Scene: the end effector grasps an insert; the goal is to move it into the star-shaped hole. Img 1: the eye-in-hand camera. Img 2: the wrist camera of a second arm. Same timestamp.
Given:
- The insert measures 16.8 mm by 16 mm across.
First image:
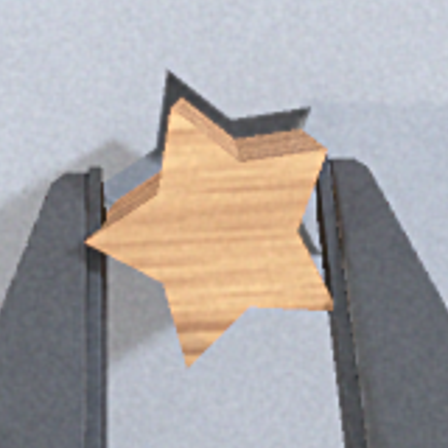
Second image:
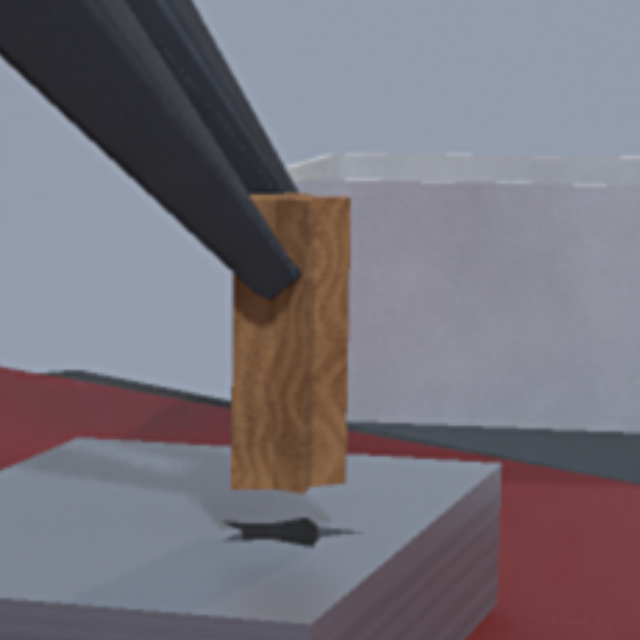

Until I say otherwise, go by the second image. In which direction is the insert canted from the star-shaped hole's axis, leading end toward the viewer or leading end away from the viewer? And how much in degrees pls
0°

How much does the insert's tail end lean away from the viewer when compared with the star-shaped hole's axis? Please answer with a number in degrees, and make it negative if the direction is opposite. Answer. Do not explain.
0

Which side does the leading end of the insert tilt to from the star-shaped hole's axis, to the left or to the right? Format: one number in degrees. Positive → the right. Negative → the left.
0
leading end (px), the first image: [220, 195]
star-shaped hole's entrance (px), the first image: [213, 186]
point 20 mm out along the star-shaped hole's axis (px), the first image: [215, 201]
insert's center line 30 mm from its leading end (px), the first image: [221, 223]
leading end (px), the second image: [282, 483]
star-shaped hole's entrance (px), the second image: [285, 531]
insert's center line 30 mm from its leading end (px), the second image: [285, 267]
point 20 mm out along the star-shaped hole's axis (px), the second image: [287, 390]
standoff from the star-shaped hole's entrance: 7.0 mm
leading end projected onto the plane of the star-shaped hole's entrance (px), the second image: [281, 532]
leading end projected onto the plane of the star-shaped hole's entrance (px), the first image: [219, 190]
